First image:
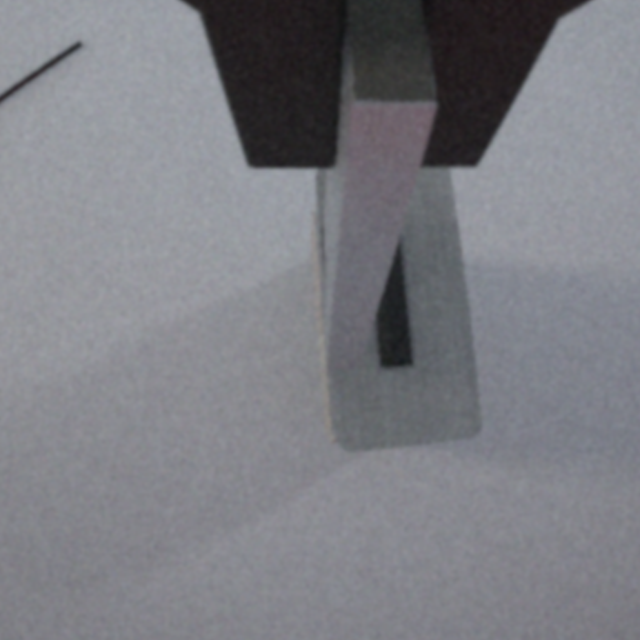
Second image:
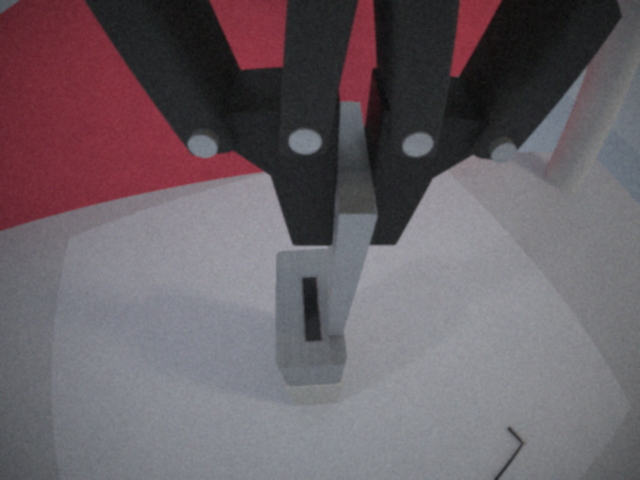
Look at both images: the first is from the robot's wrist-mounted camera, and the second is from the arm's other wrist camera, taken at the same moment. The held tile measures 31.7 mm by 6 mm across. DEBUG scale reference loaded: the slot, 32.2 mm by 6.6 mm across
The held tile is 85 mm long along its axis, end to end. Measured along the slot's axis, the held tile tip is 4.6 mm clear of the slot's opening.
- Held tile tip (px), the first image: x=340, y=289
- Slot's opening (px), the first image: x=389, y=287
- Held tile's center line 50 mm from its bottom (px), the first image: x=356, y=160
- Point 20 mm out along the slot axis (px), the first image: x=402, y=268
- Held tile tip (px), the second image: x=334, y=299
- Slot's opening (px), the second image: x=311, y=306
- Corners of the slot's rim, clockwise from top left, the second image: x=302, y=276, x=316, y=275, x=321, y=339, x=305, y=340
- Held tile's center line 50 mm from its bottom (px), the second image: x=341, y=241
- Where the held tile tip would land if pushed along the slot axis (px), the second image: x=334, y=304
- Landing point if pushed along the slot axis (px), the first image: x=339, y=292
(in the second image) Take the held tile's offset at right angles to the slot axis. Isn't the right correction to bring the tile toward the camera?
Yes
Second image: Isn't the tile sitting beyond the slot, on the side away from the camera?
Yes
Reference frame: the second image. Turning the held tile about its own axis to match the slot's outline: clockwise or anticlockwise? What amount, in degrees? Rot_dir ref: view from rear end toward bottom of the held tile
Anticlockwise, 4°
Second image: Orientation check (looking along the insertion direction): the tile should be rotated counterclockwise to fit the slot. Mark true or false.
True
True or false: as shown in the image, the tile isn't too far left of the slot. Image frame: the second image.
True
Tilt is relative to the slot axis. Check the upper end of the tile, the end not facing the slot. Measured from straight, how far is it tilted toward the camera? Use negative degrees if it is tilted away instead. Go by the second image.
10°
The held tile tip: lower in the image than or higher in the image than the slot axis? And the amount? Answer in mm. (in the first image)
Lower, 1.0 mm
